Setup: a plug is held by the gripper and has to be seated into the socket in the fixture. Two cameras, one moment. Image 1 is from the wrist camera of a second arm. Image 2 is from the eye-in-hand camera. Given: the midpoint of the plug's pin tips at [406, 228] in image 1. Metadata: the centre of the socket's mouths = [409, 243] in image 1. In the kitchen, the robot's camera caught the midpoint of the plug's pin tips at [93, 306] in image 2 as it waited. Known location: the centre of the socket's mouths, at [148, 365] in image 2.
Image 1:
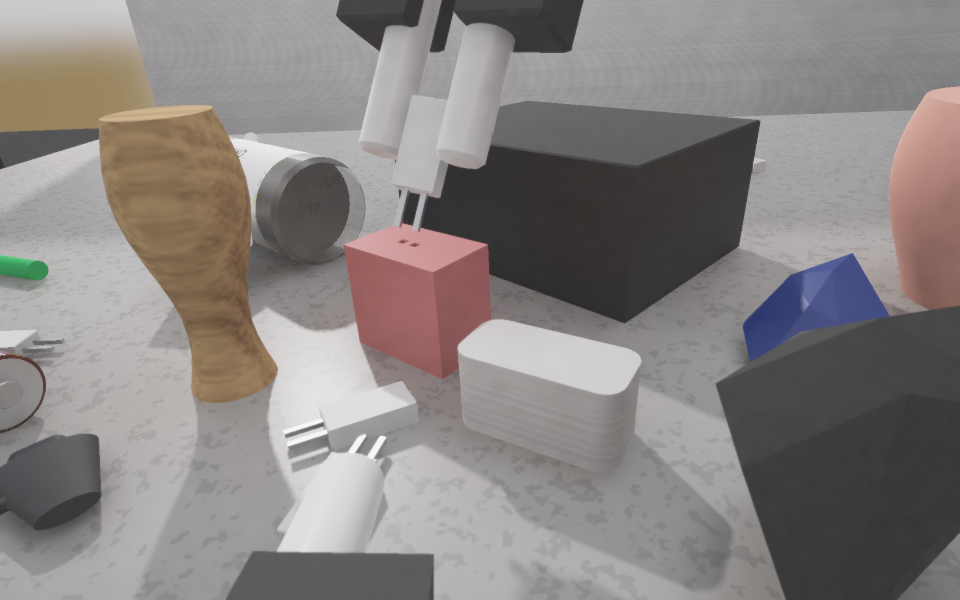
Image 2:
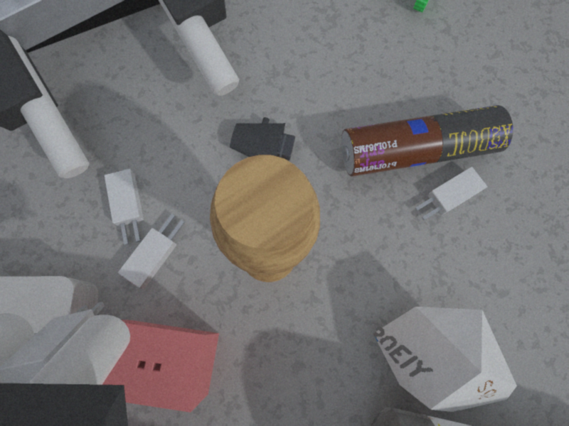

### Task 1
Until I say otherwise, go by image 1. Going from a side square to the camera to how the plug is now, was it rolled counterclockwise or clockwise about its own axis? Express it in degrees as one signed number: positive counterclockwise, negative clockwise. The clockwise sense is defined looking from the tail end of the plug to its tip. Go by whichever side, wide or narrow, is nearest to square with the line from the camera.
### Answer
-23
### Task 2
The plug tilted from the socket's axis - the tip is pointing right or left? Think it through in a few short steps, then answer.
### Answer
Tip at [406, 228]
30 mm back along its center line: [434, 111]
If it were straight, that would be at [392, 103]
The difference has a component of 42.8 px right
At about 4.22 px/mm, that's 42.8 / 4.22 = 10.1 mm
Its tail end leans asin(10.1 / 30) = 20° that way, so its tip points left
So: Left
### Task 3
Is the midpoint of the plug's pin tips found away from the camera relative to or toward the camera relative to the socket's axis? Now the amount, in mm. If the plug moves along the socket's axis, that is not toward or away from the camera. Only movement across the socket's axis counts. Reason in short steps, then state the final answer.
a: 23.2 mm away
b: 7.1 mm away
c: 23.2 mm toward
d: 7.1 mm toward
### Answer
Image 1: tip at [406, 228], socket at [409, 243]
Image 2: tip at [93, 306], socket at [148, 365]
Let g be the gap along the axis, d the offset away from image 1's camera, and s the offset to the right in image 1
s ≈ -0.2 mm
In image 1 it looks 3.5 mm out along the axis: 0.94 g + 0.35 d = 3.5
In image 2 it looks -21.4 mm across the axis (down is positive): 0.92 d + 0.38 s = -21.4
Solving: g = 12.4 mm, d = -23.2 mm
So: c
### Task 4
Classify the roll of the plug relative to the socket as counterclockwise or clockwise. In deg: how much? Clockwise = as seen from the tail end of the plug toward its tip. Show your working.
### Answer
Across its tip, its midline runs from [394, 226] to [418, 231]
Matched to the socket, that would run from [397, 227] to [416, 230]
So it's rolled about 22° counterclockwise
So: Counterclockwise, 22 degrees
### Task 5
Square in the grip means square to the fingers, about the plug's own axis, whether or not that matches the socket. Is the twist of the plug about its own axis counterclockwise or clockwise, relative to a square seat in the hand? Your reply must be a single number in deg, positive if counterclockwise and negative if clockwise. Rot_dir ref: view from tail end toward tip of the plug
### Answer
15
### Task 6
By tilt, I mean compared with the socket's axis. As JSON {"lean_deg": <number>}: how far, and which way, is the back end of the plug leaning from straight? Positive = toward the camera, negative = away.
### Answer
{"lean_deg": -24}
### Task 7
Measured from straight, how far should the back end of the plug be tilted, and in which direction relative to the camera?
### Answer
24°, toward the camera
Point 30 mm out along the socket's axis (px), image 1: [397, 139]
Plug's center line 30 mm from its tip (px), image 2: [32, 369]
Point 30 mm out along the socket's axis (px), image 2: [111, 377]
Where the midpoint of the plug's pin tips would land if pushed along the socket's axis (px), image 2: [109, 307]
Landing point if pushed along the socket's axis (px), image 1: [411, 274]
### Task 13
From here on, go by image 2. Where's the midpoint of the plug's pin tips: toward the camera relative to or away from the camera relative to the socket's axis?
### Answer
Away
